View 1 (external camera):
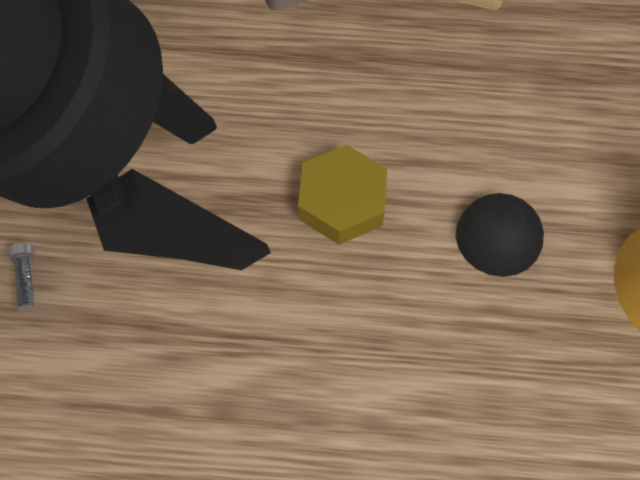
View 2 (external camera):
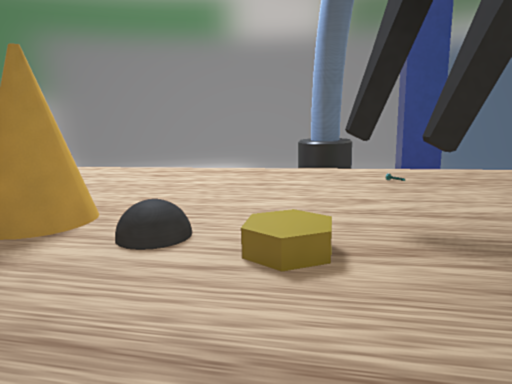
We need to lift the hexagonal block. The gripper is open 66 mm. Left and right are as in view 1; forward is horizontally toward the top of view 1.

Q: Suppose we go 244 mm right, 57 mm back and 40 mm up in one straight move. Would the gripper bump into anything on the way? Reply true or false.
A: true
